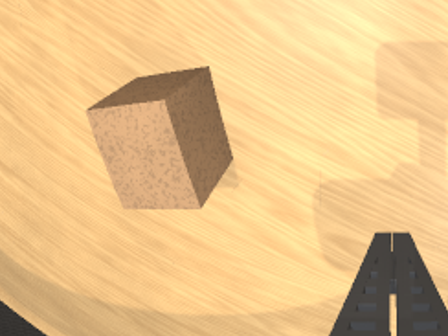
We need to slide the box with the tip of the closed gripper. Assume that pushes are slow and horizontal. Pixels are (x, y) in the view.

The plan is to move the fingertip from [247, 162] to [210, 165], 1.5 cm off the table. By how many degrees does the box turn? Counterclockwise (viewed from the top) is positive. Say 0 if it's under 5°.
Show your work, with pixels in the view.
In the view, it goes mostly left.
The center of mass is at [163, 137]. Projected to the push's height, it's at [174, 127].
The push's line passes below the center of mass.
Pushing left, below the center of mass, turns it clockwise.
Answer: -24
